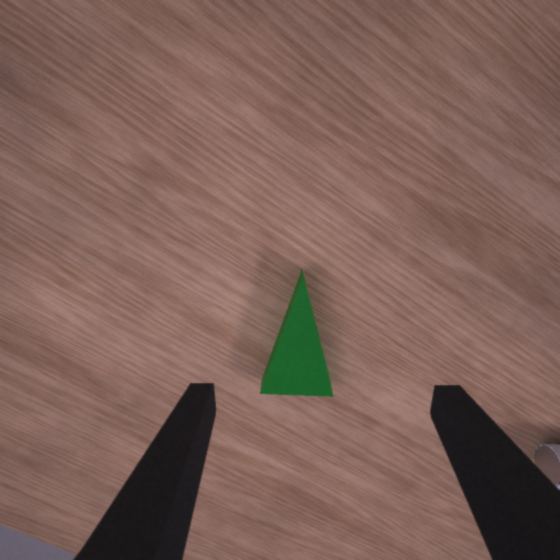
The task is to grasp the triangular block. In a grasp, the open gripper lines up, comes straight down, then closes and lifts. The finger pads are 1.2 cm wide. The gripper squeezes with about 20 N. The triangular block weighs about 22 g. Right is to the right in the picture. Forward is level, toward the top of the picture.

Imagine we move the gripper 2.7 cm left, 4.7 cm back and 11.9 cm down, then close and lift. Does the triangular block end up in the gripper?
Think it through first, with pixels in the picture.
Open fingertips: (211, 332) and (314, 332)
Their height above the table: -1.3 cm
Way in: a finger hits the triangular block at (325, 364).
Answer: No
